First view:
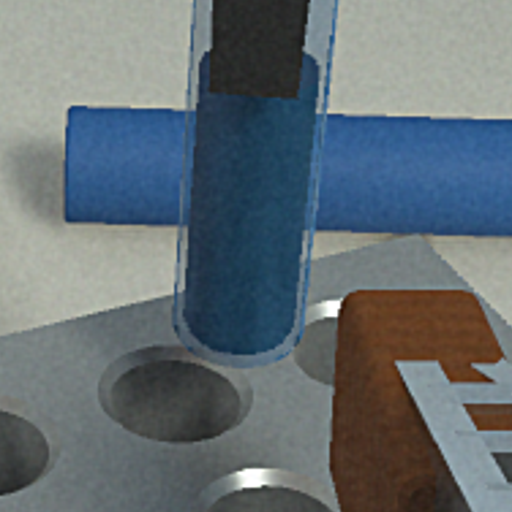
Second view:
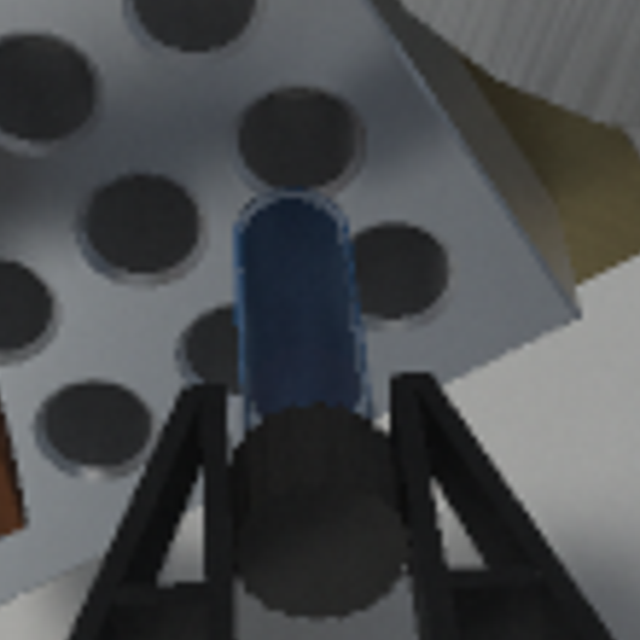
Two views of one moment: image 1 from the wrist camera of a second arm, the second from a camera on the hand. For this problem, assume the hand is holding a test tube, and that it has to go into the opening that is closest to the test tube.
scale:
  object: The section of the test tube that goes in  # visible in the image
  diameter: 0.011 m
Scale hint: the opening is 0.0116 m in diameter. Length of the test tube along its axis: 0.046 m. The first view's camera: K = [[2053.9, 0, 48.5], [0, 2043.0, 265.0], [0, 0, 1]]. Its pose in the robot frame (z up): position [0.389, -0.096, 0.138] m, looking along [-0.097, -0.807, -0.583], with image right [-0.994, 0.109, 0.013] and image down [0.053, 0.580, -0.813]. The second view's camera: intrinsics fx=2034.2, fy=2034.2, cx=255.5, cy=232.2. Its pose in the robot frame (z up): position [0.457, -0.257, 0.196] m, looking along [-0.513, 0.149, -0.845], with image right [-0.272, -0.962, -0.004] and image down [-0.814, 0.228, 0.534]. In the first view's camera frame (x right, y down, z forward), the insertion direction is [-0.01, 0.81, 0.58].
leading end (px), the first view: (237, 333)
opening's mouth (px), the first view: (175, 392)
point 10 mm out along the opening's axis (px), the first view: (180, 300)
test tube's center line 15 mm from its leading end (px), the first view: (250, 182)
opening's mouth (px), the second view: (297, 145)
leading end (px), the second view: (290, 231)
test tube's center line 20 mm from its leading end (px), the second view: (302, 354)
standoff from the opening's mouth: 0.0077 m
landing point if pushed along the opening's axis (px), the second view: (289, 189)
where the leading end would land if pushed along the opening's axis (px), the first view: (231, 404)
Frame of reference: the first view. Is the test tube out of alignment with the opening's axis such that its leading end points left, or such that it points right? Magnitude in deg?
0 deg
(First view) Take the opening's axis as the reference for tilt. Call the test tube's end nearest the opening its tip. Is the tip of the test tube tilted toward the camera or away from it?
toward
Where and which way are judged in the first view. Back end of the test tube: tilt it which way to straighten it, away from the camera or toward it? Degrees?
Toward the camera, 2°
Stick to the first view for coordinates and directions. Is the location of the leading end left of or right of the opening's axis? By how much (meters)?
0.0049 m right
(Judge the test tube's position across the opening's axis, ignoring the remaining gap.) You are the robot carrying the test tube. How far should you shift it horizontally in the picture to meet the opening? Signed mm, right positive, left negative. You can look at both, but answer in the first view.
-4.9 mm
